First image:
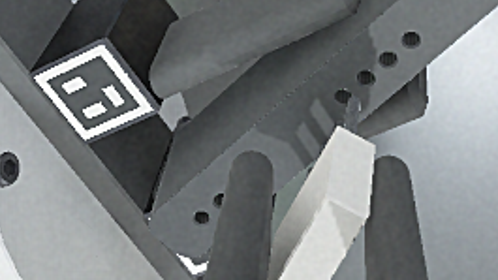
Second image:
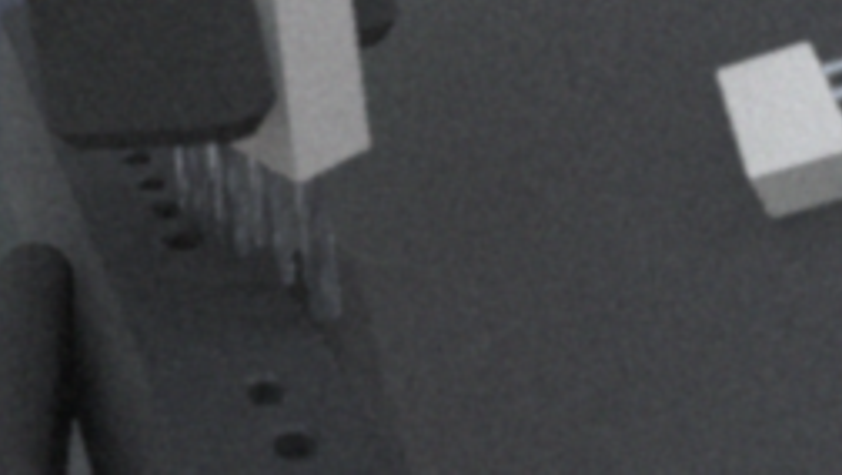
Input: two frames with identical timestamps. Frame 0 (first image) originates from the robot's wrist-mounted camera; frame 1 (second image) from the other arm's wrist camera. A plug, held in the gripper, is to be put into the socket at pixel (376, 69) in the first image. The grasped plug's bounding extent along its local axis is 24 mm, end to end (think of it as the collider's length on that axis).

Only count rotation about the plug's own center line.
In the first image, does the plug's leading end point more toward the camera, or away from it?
away
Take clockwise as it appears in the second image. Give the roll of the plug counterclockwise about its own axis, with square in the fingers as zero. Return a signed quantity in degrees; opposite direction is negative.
-24.5
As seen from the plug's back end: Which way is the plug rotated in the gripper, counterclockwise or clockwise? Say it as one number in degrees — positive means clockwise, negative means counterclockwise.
+24.5
